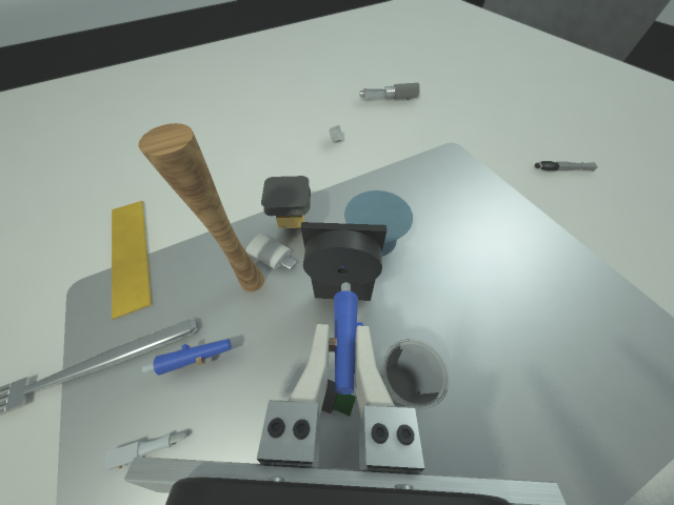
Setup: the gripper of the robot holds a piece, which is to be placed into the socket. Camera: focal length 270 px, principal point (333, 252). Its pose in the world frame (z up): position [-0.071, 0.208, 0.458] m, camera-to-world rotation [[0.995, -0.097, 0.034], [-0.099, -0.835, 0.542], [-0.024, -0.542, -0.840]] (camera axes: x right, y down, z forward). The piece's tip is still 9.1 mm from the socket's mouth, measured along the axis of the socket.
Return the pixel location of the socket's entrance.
(342, 271)
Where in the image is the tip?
(346, 285)
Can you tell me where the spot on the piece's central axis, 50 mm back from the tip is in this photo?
(344, 374)
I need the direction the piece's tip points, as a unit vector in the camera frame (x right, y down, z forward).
[0.05, -0.67, 0.74]
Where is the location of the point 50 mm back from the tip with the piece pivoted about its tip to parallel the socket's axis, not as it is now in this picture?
(341, 382)
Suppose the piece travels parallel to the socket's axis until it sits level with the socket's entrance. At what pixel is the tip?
(346, 271)
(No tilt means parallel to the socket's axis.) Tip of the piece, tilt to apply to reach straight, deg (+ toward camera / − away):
15°
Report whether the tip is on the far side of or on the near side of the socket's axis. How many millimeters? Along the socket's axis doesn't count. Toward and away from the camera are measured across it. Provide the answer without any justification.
near side, 0.5 mm
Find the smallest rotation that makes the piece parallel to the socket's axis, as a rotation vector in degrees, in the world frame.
[15, -2, -1]
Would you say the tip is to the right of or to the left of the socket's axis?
right
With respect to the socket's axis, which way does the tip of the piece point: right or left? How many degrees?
left, 1 degree
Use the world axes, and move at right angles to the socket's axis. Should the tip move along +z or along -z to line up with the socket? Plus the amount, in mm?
-z, 0.5 mm
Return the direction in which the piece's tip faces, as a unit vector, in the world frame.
[0.14, 0.96, -0.26]
